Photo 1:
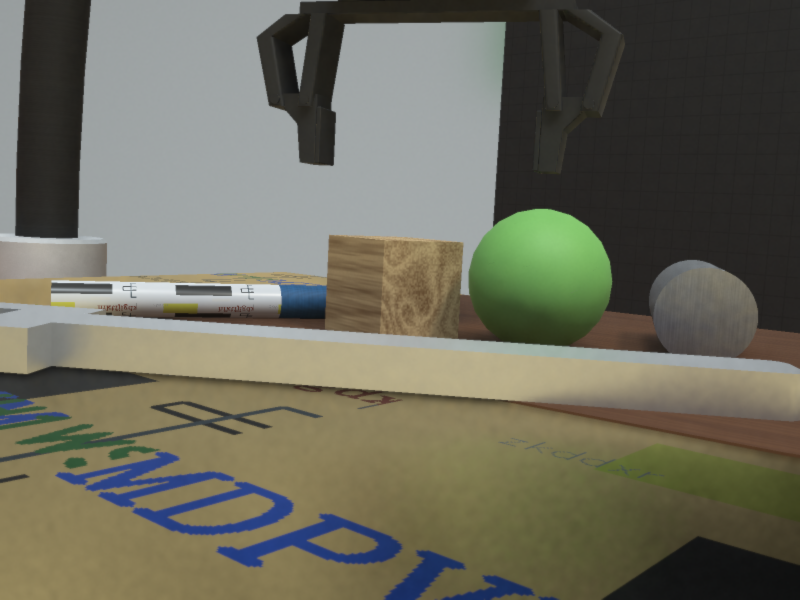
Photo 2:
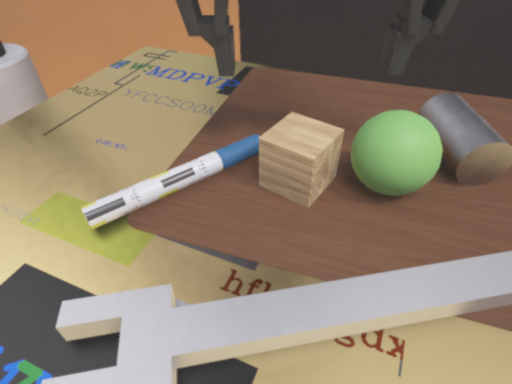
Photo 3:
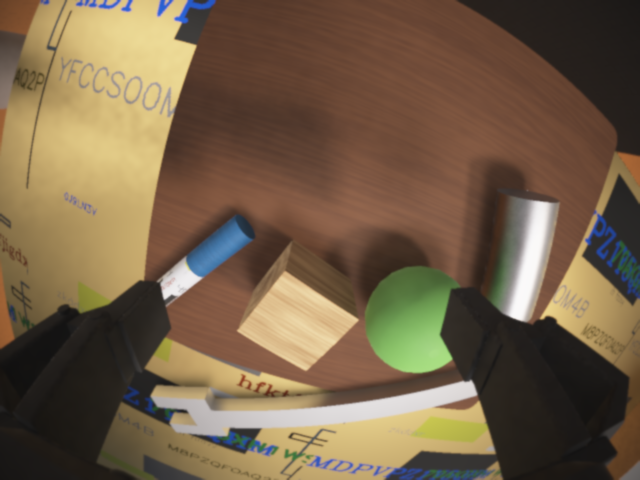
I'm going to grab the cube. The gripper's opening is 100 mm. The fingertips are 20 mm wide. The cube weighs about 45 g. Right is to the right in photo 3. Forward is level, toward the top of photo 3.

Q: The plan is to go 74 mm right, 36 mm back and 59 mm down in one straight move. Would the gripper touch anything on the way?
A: Yes.
